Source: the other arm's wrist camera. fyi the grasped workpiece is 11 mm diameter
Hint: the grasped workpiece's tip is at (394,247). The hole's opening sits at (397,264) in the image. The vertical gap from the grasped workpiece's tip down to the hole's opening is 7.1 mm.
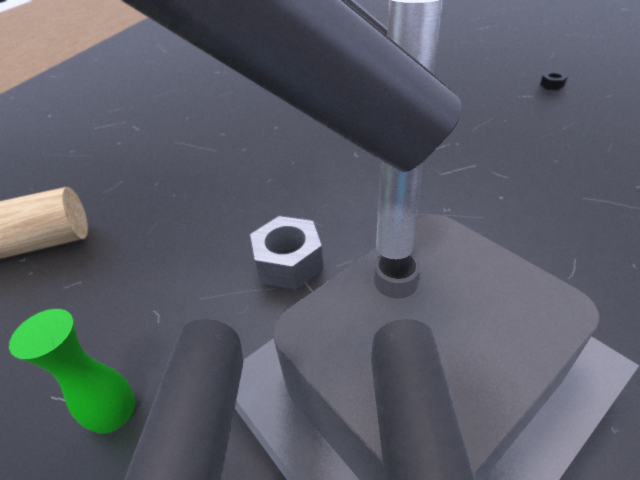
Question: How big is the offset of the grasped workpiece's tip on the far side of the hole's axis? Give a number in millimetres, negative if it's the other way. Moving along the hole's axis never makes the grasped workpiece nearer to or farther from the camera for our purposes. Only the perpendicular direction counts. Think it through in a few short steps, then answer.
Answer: Tip at (394,247), hole at (397,264)
Gap along the axis ≈ 7.1 mm
Pushed straight in, it lands at (393,263)
Its miss has a component of 1.1 px farther from the camera
Scale that way ≈ 2.32 px/mm
Offset = 1.1 / 2.32 = 0.5 mm
So: 0.5
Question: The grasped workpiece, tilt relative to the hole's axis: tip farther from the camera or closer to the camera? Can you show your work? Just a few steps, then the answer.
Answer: If it were straight, the grasped workpiece would be seen about 45° from end-on
It's seen about 51° from end-on
Its rear end leans 51 - 45 = 6° farther from the camera, so its tip points closer to the camera
So: Closer
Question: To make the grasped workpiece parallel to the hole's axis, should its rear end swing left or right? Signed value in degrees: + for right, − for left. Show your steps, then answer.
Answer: Tip at (394,247)
50 mm back along its center line: (408,79)
If it were straight, that would be at (404,87)
The difference has a component of 3.3 px right
At about 4.47 px/mm, that's 3.3 / 4.47 = 0.7 mm
Its rear end leans asin(0.7 / 50) = 1° that way, so its tip points left
So: -1
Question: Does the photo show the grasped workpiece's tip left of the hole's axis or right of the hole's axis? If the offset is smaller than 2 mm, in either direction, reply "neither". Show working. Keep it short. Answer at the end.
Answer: Tip at (394,247), hole at (397,264)
Gap along the axis ≈ 7.1 mm
Pushed straight in, it lands at (393,263)
Its miss has a component of 4.3 px left
Scale that way ≈ 3.23 px/mm
Offset = 4.3 / 3.23 = 1.3 mm
So: neither
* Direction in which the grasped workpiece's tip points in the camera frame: [0.03, 0.79, 0.61]
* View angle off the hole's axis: 43°
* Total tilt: 6°
